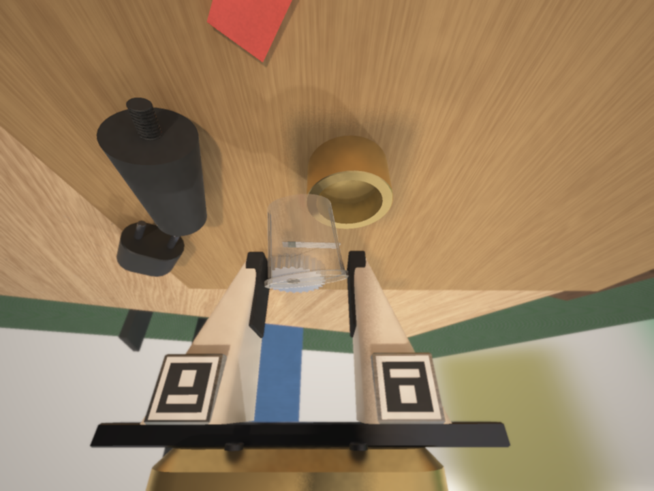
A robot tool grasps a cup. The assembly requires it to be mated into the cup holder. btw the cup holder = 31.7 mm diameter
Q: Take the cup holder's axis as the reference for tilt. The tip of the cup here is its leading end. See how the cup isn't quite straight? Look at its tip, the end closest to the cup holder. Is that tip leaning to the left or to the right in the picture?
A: Left
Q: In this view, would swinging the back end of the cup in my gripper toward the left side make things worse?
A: No
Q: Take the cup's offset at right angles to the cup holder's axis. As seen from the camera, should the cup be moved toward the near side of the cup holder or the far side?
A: far
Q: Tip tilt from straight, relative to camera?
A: 18° toward the camera.
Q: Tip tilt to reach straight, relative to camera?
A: 18° away from the camera.
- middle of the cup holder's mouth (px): (349, 204)
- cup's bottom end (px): (299, 208)
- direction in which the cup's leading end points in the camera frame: [-0.13, -0.96, 0.23]
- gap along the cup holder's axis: 0.0049 m
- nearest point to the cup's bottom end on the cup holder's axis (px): (349, 212)
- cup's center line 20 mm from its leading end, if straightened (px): (297, 245)
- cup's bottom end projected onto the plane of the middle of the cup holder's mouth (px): (300, 199)
